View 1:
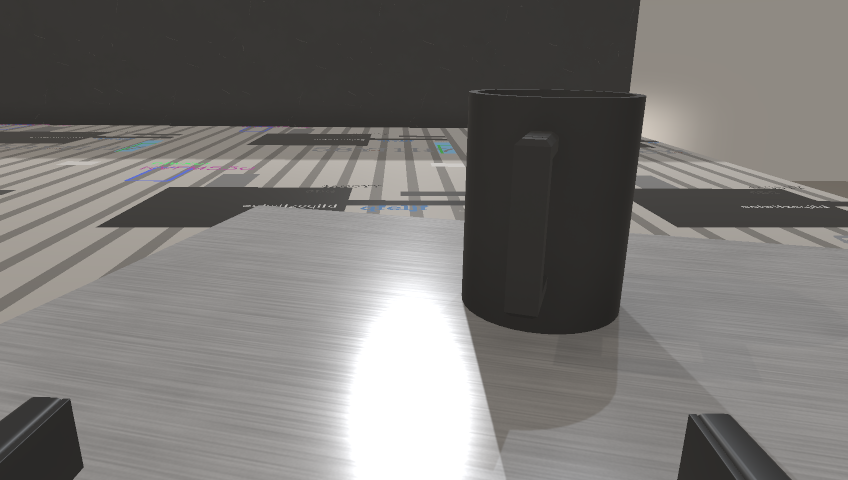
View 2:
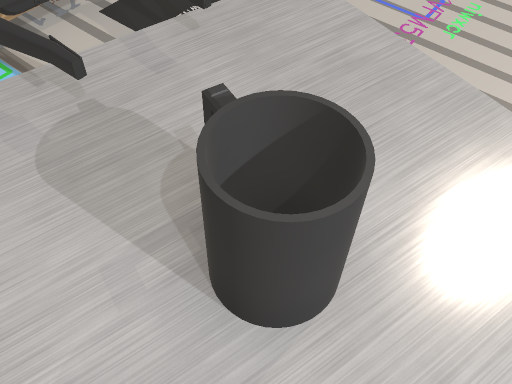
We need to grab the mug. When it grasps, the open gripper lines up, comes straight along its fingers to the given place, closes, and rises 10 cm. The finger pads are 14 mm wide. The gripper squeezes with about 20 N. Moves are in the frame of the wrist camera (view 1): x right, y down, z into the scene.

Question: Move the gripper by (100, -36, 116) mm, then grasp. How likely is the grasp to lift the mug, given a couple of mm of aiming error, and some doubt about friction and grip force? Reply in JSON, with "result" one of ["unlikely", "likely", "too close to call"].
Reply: {"result": "unlikely"}

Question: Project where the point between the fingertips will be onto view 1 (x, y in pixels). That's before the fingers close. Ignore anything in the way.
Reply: (670, 234)
